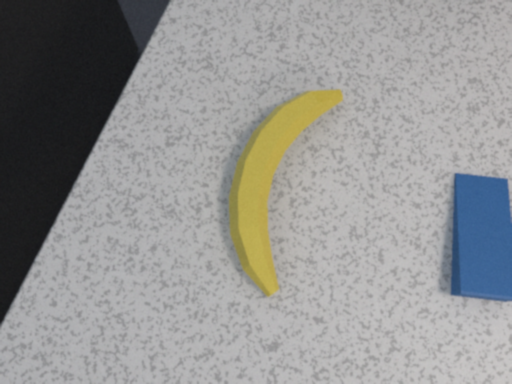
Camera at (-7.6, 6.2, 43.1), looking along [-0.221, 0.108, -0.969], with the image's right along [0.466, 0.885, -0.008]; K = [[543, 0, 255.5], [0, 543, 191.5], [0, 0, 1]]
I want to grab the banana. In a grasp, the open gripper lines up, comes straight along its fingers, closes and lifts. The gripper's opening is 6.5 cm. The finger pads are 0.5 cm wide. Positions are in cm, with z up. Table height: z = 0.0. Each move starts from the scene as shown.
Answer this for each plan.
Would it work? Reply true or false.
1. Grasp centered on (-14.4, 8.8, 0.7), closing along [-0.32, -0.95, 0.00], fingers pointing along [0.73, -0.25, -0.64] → true
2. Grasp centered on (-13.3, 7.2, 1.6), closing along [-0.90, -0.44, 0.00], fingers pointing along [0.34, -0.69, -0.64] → false
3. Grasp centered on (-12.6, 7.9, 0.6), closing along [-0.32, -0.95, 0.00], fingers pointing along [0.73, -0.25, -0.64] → true
